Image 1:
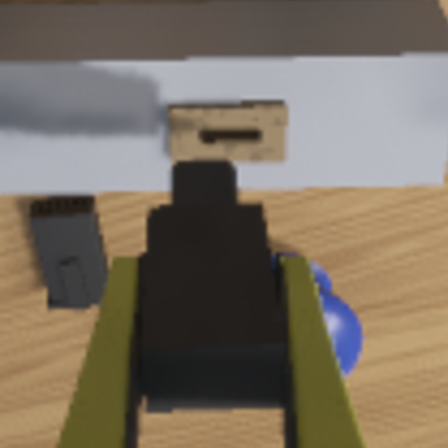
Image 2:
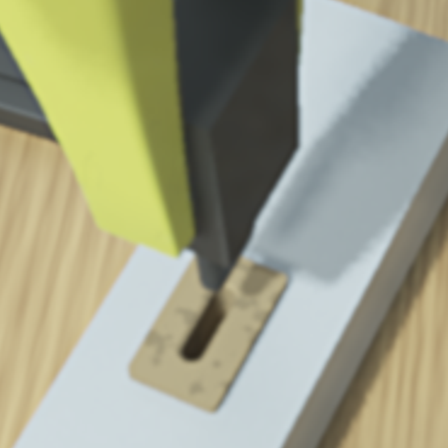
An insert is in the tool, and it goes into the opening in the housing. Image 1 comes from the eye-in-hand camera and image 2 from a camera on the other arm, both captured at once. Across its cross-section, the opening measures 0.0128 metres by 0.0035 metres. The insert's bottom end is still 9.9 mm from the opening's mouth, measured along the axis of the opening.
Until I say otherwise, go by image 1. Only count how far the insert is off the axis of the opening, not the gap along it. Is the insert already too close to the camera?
Yes
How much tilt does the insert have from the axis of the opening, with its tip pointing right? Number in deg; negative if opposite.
-1
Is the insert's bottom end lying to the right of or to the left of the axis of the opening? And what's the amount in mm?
left, 5 mm
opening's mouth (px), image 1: (228, 136)
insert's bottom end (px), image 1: (202, 165)
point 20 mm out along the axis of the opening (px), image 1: (232, 208)
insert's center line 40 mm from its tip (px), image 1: (211, 340)
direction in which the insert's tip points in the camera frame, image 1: [-0.04, -0.51, 0.86]
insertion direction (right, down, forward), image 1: [-0.02, -0.52, 0.86]
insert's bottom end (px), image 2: (229, 259)
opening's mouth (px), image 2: (207, 322)
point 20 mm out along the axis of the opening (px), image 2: (195, 245)
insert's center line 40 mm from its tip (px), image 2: (201, 74)
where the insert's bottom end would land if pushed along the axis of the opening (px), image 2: (233, 296)
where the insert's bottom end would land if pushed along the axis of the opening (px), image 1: (202, 131)
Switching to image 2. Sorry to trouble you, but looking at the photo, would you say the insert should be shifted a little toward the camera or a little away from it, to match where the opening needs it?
toward
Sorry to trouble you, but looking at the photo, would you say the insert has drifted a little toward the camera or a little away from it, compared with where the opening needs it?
away
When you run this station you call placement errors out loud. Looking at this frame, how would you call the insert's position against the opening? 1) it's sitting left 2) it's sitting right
2
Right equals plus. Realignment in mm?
-4 mm
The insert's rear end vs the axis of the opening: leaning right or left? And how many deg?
left, 1°
